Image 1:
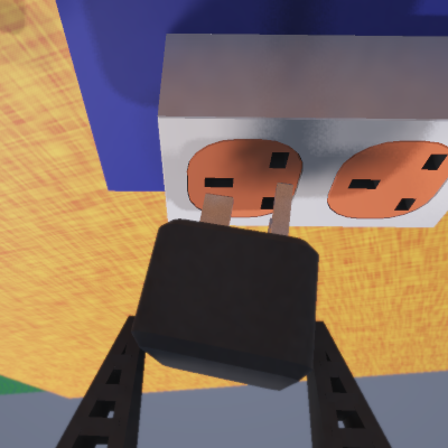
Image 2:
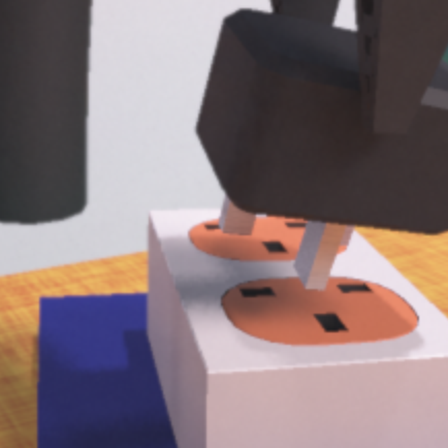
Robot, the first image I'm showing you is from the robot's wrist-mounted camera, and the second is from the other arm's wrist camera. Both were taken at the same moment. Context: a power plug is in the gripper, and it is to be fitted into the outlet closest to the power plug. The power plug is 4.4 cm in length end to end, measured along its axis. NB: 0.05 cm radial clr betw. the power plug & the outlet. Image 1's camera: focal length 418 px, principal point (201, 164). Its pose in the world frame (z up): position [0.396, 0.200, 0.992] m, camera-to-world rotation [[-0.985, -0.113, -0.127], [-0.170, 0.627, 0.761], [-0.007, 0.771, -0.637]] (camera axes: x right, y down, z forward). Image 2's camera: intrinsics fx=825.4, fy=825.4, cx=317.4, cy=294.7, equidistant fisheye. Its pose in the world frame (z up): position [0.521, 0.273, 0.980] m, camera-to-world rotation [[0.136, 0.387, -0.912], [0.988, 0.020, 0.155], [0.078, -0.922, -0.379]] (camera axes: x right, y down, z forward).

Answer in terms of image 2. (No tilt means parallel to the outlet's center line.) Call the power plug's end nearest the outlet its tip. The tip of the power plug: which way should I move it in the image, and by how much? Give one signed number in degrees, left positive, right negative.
-12°
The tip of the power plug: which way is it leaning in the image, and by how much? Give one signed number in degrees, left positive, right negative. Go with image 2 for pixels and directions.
12°
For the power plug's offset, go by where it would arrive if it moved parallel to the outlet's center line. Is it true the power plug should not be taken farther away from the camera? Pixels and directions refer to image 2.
No
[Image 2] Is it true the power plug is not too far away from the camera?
Yes
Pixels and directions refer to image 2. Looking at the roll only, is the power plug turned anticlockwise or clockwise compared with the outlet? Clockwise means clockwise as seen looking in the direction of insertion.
Anticlockwise
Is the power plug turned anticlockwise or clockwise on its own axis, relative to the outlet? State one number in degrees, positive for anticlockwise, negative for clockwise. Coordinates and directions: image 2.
+3
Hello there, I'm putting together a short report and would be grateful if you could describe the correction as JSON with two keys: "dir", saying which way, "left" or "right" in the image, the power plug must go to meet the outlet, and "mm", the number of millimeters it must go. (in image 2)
{"dir": "right", "mm": 5}
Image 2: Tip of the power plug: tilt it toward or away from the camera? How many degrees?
Toward, 8°
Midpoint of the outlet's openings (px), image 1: (243, 182)
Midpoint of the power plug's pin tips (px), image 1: (245, 201)
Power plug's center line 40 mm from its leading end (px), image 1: (221, 351)
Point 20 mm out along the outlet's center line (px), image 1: (247, 240)
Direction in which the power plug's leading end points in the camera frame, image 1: [0.20, -0.85, 0.50]
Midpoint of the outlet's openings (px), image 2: (319, 307)
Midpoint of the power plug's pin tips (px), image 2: (296, 259)
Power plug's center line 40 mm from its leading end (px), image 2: (356, 72)
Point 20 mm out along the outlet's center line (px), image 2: (327, 215)
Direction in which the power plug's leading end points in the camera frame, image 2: [-0.28, 0.83, 0.48]
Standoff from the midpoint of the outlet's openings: 11 mm
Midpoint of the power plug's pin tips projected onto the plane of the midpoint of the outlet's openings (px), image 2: (293, 309)
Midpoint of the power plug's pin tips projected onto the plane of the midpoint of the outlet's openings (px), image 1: (243, 171)
